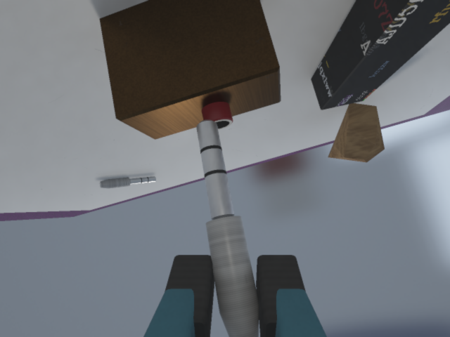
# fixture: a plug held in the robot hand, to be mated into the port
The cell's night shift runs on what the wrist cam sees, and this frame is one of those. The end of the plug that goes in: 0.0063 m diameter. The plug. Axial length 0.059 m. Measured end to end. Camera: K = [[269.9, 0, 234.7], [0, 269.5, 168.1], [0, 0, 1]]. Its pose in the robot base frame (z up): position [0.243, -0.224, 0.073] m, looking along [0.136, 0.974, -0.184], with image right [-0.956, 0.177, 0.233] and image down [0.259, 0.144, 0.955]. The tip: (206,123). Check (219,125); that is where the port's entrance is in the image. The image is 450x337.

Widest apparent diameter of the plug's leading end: 14 px
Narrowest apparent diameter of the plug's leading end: 7 px
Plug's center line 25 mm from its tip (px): (220,202)
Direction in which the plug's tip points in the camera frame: [-0.19, -0.92, 0.33]
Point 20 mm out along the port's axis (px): (233,184)
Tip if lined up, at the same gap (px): (219,126)
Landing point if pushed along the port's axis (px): (205,121)
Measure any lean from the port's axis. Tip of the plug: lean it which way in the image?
Left
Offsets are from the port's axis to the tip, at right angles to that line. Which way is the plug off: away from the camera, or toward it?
toward
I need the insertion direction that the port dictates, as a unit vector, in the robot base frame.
[0.00, 0.00, -1.00]
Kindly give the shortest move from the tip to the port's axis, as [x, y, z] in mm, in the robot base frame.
[-2.9, 5.8, 0.0]
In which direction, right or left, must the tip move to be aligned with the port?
Right
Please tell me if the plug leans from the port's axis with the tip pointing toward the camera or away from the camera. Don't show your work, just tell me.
Away
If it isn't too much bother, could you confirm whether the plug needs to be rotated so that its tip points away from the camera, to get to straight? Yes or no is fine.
No
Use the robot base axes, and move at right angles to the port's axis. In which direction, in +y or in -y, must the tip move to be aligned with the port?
+y
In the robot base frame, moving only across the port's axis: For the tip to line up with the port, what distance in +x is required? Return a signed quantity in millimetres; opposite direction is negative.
-2.9
